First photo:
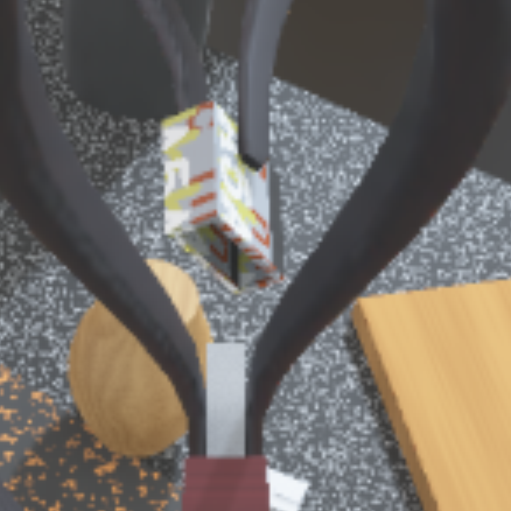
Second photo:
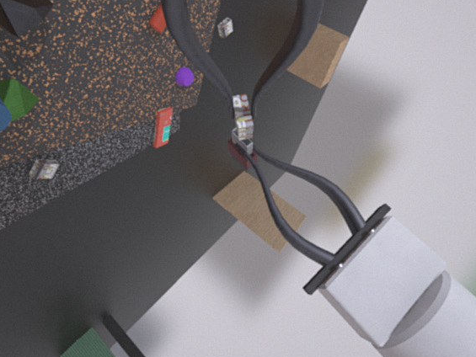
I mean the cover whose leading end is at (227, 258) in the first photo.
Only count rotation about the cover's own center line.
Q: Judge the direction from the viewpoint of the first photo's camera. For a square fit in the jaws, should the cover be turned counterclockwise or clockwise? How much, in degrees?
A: counterclockwise, 10.9 deg
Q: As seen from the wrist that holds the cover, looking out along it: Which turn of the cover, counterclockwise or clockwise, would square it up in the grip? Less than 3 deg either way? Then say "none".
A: clockwise
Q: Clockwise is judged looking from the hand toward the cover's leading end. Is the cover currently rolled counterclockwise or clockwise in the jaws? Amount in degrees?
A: counterclockwise, 10.9 deg
